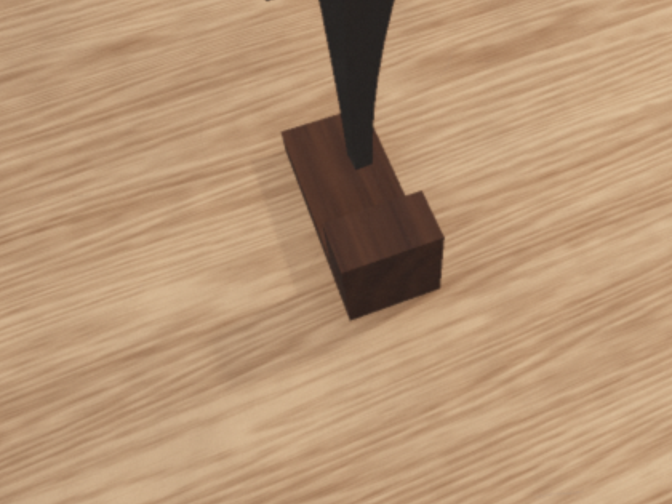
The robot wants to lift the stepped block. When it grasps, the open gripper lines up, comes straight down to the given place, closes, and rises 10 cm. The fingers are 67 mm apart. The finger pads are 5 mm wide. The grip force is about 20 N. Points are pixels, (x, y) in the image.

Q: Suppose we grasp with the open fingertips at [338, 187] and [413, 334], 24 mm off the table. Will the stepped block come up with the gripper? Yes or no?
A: Yes
